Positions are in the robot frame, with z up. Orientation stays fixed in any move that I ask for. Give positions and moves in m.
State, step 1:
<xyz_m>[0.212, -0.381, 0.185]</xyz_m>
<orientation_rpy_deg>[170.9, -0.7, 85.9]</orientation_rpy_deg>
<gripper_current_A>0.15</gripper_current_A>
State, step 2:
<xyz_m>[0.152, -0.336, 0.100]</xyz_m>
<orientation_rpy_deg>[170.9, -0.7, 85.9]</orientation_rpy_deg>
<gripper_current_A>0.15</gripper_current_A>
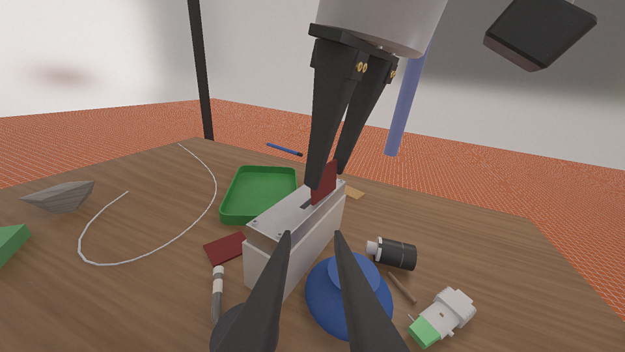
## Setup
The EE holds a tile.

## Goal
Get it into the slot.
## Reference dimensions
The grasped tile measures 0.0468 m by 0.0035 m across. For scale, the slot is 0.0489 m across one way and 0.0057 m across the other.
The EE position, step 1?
[0.212, -0.381, 0.185]
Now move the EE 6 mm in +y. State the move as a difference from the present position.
[0.000, 0.006, 0.000]
